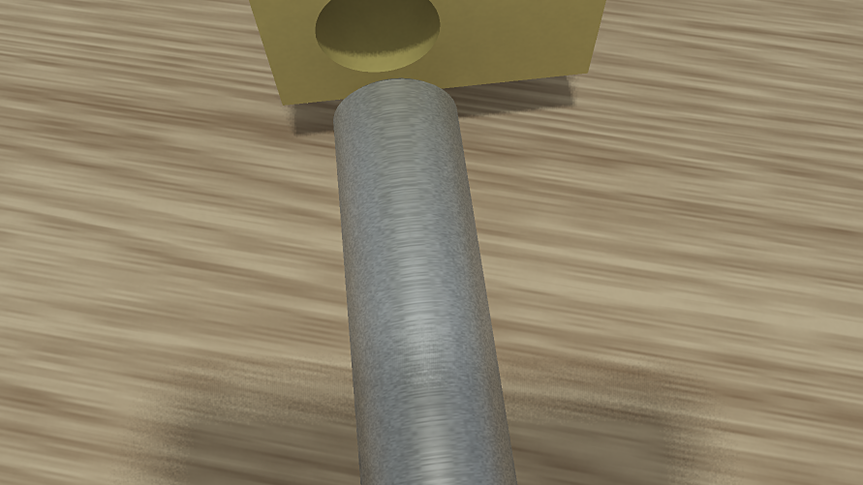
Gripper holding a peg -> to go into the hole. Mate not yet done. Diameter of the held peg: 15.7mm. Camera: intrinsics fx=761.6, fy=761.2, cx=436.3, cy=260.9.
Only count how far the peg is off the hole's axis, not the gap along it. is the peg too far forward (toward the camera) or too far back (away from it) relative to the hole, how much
too far back, 4 mm
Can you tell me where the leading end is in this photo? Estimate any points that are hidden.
(395, 114)
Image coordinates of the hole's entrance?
(378, 30)
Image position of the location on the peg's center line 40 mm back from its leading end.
(431, 425)
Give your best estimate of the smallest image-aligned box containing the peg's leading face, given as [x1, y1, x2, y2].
[339, 78, 449, 145]
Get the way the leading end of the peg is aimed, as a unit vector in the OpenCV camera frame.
[-0.12, -0.90, 0.43]
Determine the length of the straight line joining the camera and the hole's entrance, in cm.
10.2 cm
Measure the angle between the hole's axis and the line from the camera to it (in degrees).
47°
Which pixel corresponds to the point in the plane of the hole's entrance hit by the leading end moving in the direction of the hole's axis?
(387, 51)
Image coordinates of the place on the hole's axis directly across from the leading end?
(385, 95)
